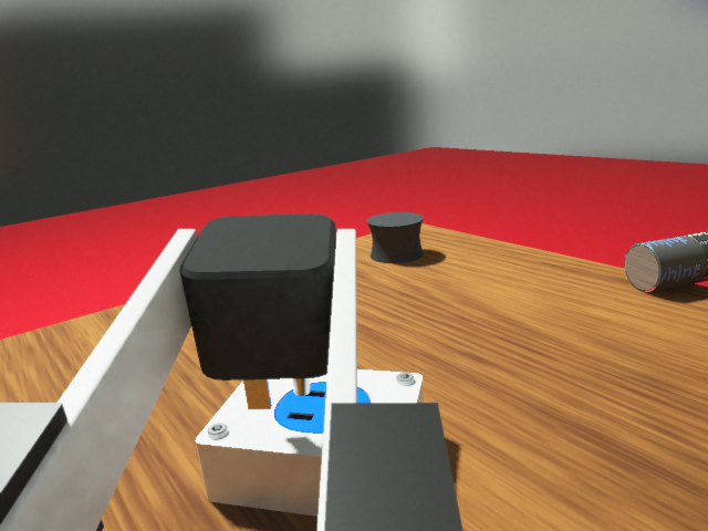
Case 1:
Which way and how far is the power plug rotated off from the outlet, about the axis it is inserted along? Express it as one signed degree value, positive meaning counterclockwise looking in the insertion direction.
+14°
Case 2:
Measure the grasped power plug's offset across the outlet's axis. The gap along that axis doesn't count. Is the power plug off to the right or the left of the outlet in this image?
The left
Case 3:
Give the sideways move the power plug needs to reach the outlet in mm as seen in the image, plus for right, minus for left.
+11.6 mm
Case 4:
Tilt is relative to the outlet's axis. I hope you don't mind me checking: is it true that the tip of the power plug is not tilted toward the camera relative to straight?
Yes
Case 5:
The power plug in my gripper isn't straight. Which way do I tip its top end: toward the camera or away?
Away from the camera.
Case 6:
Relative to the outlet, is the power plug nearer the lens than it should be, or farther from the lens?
Nearer
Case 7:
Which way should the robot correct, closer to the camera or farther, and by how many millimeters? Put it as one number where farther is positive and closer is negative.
+12.0 mm
